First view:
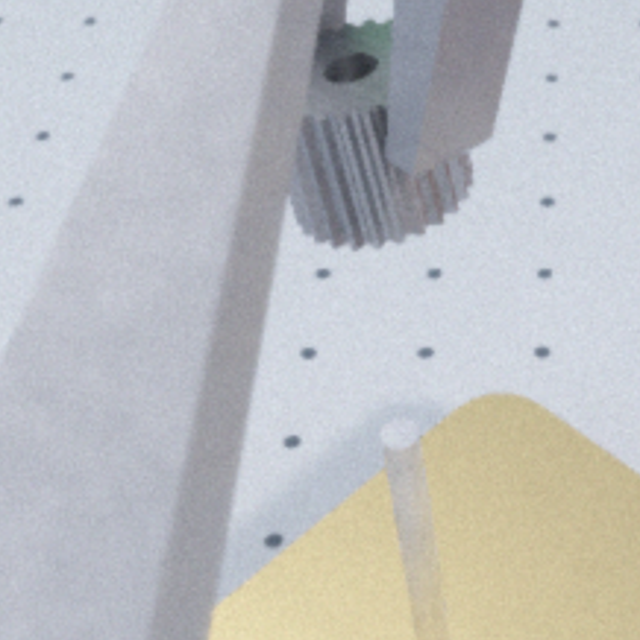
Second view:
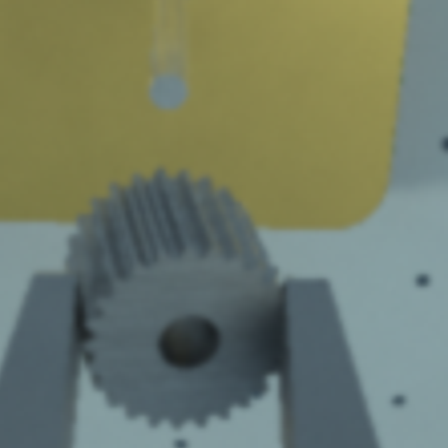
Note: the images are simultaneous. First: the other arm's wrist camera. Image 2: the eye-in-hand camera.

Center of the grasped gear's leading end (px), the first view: (385, 194)
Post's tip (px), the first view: (399, 433)
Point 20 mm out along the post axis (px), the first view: (383, 337)
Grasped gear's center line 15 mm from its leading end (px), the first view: (359, 98)
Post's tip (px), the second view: (168, 92)
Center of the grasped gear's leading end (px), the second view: (161, 257)
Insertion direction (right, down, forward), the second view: [0.00, -0.56, 0.83]
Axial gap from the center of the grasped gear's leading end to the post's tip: 43.9 mm
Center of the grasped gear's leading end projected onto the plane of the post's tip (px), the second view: (167, 116)
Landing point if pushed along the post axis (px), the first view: (419, 417)
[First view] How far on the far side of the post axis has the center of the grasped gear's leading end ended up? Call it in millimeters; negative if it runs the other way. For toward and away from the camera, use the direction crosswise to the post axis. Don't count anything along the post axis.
2.2
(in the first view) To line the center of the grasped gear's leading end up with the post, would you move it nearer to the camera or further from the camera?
Nearer
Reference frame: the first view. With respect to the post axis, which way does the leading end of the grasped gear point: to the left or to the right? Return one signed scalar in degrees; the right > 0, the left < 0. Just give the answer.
5
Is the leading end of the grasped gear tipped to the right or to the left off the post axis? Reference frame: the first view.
Right
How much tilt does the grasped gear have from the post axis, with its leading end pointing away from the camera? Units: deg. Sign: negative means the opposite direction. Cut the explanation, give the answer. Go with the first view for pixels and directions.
-9
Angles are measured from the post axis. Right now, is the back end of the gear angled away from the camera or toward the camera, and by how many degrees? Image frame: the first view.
Away from the camera, 9 degrees
